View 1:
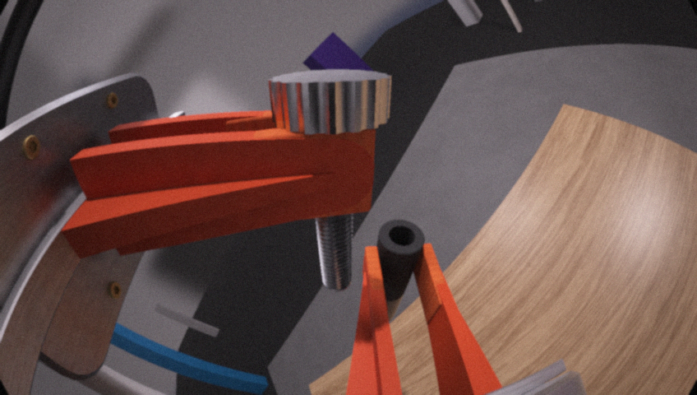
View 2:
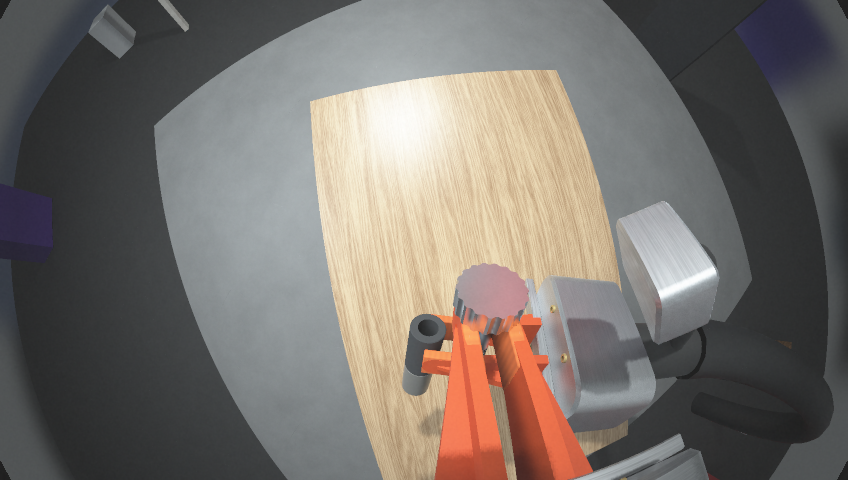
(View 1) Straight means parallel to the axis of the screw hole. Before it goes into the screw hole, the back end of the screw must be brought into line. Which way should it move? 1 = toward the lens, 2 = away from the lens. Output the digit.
1
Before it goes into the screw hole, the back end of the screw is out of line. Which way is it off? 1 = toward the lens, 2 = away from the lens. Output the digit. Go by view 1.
2
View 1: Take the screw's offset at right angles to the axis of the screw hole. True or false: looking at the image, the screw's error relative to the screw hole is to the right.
False
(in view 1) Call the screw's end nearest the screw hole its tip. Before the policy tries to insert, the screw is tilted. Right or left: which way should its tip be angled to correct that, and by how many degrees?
Left, 2 degrees
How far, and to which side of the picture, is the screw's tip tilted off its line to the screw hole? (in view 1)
2° to the right
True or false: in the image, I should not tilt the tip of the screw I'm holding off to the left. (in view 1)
False
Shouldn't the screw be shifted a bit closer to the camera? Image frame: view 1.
No
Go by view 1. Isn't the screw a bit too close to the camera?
Yes
